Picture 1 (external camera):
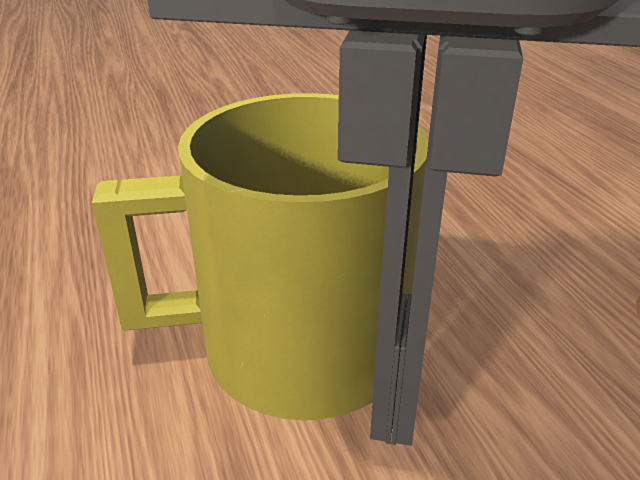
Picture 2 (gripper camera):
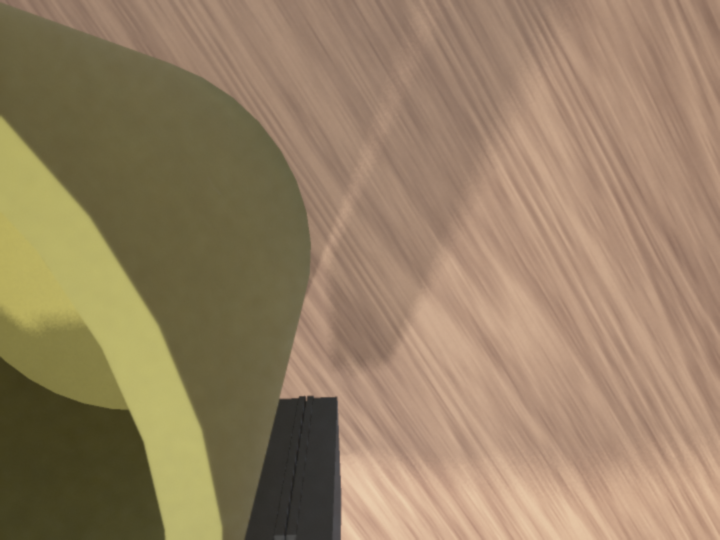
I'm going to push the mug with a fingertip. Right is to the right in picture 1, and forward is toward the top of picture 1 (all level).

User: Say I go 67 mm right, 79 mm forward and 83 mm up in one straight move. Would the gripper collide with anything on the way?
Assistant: No
